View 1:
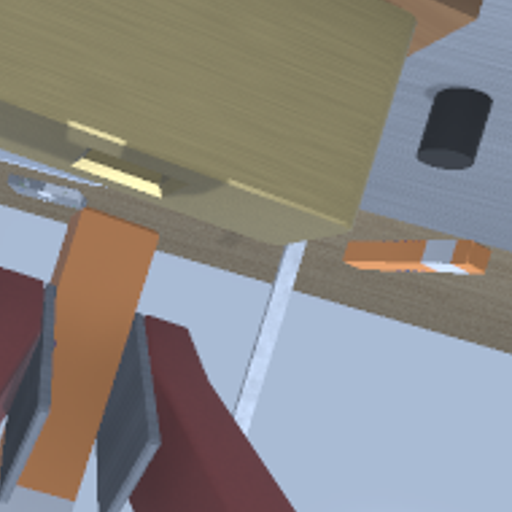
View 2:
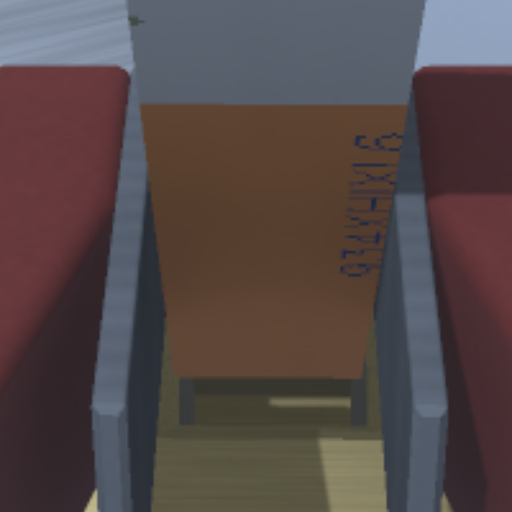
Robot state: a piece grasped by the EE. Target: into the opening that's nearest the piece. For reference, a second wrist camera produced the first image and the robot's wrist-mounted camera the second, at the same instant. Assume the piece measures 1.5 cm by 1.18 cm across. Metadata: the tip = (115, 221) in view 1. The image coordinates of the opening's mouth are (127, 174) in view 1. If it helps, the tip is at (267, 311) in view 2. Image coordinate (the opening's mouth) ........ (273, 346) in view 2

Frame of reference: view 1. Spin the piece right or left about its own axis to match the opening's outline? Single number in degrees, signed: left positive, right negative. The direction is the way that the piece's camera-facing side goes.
0
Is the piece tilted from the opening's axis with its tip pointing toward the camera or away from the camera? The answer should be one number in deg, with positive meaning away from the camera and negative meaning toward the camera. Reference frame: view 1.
0
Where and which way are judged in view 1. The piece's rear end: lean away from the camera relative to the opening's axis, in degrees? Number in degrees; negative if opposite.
0
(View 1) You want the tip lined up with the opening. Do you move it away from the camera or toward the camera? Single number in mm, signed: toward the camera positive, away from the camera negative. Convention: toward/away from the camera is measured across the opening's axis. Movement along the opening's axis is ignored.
0.1
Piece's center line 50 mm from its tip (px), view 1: (34, 474)
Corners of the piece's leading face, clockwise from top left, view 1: (76, 213), (87, 206), (156, 230), (140, 236)
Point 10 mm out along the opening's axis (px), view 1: (111, 225)
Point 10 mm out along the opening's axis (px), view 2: (273, 308)
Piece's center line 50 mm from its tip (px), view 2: (273, 24)
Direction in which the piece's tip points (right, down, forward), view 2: [0.02, 0.38, 0.93]
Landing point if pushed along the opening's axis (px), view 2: (267, 346)
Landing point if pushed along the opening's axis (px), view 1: (129, 175)
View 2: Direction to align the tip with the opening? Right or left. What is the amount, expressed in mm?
Right, 0.5 mm
